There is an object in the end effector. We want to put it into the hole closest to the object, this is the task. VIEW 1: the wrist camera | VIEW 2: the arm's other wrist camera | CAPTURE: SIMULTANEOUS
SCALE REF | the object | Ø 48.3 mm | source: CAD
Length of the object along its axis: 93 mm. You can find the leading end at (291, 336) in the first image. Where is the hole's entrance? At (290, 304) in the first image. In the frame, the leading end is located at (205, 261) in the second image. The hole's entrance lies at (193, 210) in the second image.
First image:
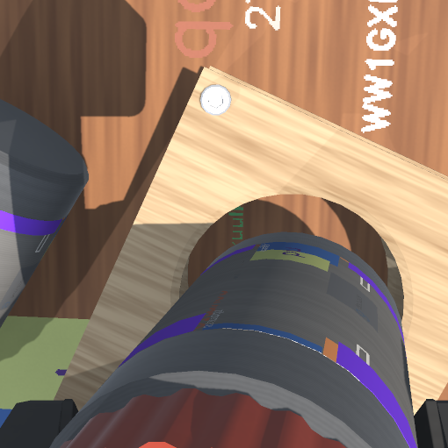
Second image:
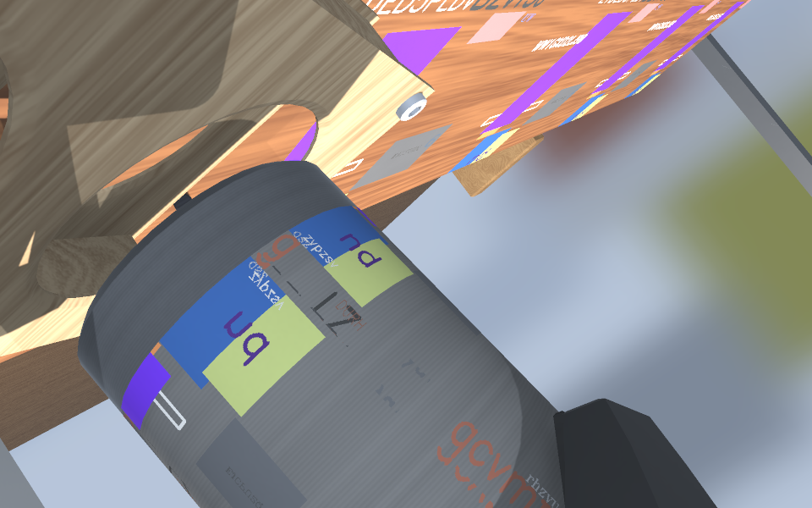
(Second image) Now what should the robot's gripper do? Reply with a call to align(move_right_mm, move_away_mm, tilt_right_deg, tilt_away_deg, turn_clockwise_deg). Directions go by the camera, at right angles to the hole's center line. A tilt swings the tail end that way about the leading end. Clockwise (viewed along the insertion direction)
align(3.2, 2.6, -7, 6, 0)
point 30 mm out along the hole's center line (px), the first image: (296, 357)
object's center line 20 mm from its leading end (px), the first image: (280, 371)
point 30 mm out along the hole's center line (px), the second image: (294, 353)
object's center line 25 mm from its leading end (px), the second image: (306, 372)
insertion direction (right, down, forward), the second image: [-0.59, -0.80, 0.10]
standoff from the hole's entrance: 9.3 mm
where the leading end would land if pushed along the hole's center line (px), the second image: (174, 216)
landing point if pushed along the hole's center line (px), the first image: (289, 320)
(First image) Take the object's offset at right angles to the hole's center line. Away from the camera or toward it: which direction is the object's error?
Away from the camera.
